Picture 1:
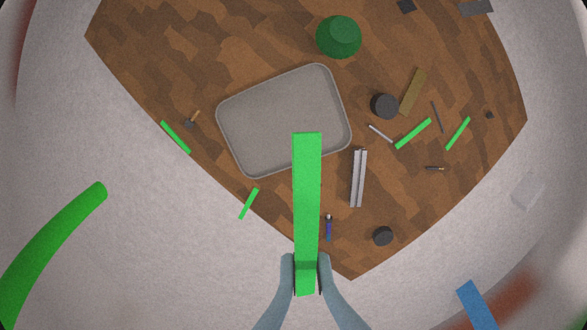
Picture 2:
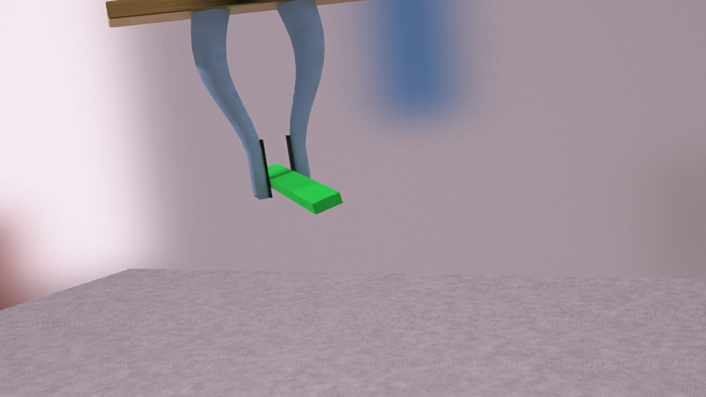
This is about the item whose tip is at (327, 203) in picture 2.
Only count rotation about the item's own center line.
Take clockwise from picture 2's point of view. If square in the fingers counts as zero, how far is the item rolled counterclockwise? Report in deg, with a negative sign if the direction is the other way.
12.5
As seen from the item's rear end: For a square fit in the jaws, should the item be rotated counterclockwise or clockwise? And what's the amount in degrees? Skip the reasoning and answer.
12.5° counterclockwise
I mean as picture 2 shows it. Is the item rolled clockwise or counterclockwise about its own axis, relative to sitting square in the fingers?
counterclockwise
